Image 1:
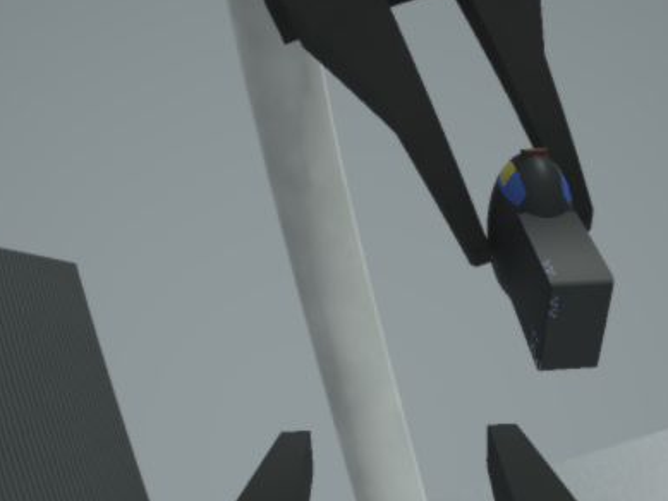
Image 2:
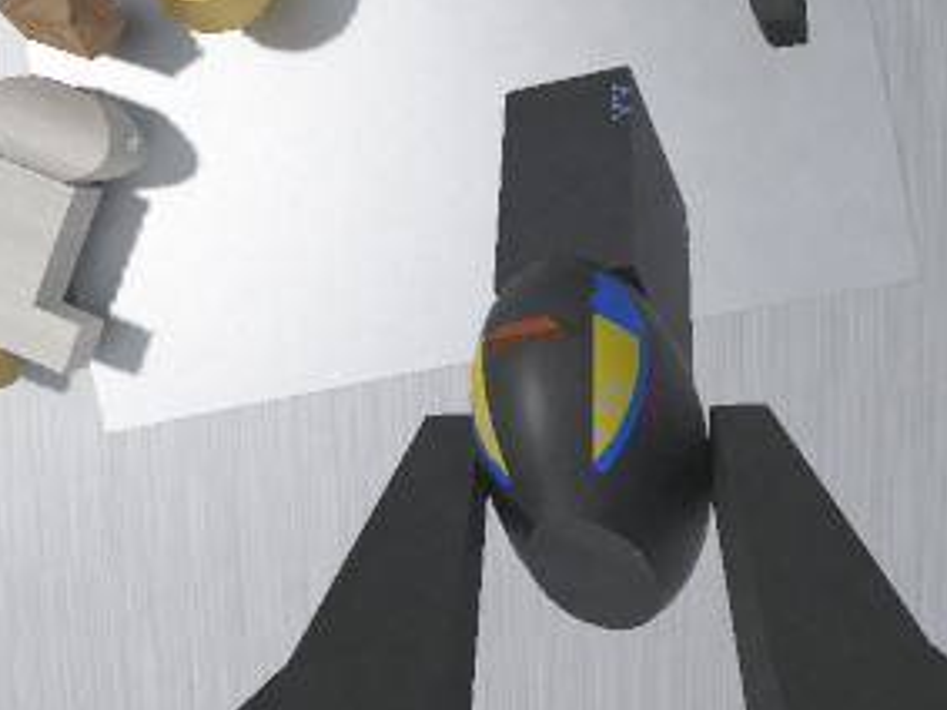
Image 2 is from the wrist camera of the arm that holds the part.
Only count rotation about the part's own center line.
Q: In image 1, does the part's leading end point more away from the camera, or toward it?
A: toward
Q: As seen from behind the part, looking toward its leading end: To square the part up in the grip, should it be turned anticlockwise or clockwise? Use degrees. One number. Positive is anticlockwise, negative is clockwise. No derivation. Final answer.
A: -16
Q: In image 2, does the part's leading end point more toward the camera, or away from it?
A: away
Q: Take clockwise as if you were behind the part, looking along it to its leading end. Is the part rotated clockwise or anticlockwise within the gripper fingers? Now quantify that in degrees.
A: anticlockwise, 16 degrees
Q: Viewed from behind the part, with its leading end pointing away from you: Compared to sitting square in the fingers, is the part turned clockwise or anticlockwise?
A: anticlockwise
